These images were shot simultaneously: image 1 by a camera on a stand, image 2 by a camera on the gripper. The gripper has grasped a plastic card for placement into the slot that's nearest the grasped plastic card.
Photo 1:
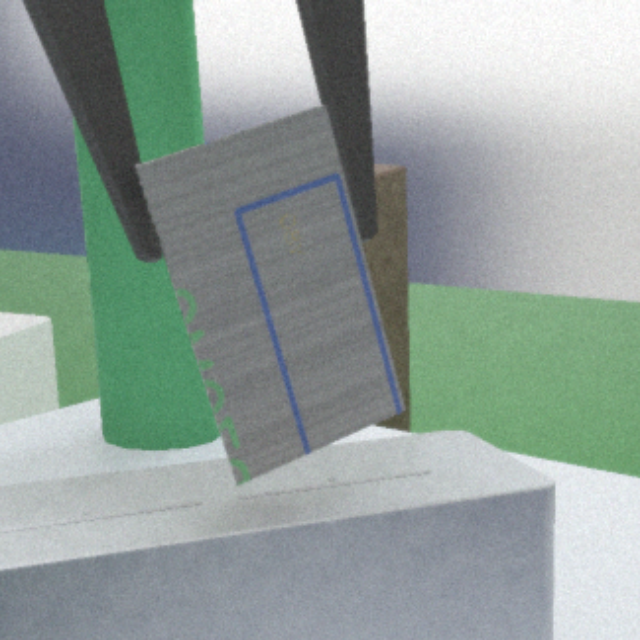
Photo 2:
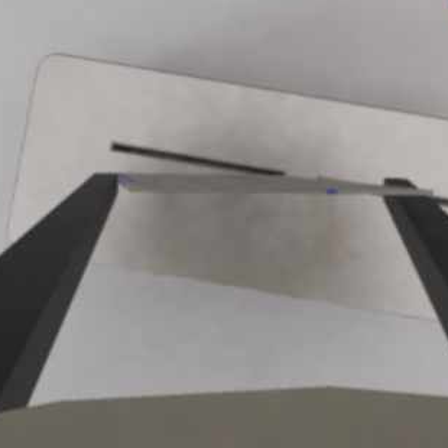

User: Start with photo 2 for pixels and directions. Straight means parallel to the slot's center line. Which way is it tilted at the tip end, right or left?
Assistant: left
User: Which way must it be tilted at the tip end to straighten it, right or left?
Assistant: right
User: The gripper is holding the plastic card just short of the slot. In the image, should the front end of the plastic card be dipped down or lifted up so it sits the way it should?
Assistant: down
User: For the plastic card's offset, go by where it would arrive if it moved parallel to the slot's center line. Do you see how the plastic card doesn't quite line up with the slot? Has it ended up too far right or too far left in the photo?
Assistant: It's ended up too far right.
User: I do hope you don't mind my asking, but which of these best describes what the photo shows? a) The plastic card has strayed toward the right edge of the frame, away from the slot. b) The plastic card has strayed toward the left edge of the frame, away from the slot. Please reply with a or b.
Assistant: a
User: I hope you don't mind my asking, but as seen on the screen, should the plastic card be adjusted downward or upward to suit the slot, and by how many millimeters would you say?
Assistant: Upward, 4.8 mm
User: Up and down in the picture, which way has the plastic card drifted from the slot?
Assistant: Down
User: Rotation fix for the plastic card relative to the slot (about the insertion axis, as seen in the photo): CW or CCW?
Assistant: CW
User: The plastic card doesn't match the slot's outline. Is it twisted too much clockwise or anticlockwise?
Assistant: anticlockwise
